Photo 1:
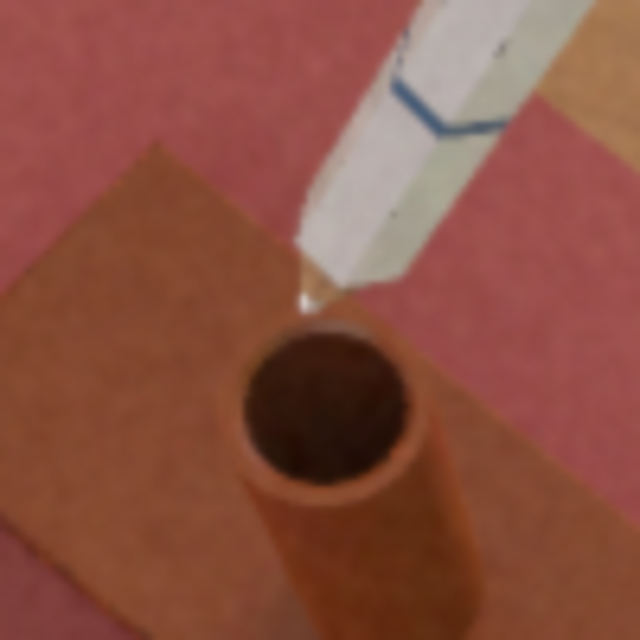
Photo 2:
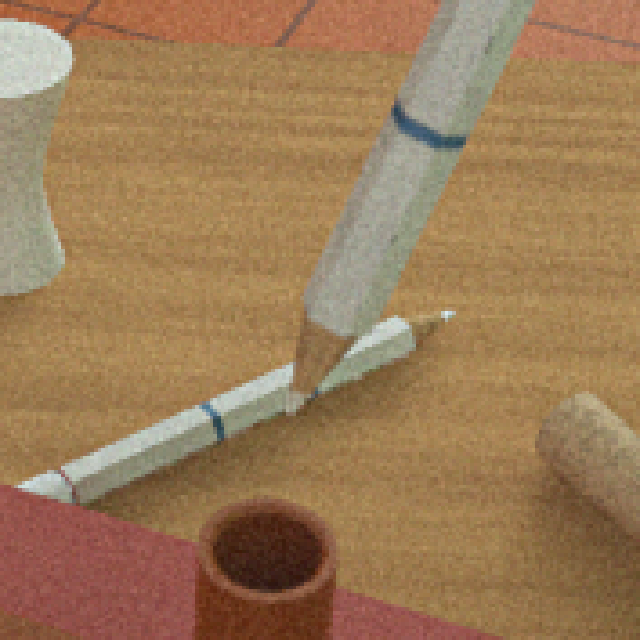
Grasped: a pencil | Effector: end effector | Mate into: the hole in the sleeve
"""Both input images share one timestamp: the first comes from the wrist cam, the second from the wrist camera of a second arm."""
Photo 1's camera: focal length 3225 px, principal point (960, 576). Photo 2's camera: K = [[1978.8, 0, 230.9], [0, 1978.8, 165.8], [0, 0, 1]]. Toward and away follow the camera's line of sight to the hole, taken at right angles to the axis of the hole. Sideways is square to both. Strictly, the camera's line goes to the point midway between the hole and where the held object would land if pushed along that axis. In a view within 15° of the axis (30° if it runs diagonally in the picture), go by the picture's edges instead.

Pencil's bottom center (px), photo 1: (307, 306)
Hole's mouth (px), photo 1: (324, 405)
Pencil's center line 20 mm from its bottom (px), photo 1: (380, 194)
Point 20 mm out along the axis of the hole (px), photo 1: (288, 312)
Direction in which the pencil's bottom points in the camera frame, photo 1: [-0.42, 0.31, 0.85]
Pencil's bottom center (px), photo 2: (289, 412)
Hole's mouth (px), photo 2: (268, 547)
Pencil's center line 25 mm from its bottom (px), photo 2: (378, 229)
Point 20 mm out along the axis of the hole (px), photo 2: (276, 422)
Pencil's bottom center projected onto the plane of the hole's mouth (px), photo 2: (280, 545)
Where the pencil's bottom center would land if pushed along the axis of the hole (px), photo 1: (343, 405)
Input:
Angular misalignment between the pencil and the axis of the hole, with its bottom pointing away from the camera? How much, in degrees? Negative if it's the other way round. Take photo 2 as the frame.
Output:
-11
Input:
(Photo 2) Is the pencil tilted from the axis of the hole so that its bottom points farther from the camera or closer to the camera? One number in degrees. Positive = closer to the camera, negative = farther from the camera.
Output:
11
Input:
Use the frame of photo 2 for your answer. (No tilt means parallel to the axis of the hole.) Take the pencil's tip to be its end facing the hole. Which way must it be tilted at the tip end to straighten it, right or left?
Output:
right
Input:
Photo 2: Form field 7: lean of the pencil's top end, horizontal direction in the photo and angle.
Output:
Right, 19°
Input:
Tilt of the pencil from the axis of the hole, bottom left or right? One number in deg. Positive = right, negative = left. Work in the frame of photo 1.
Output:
-21
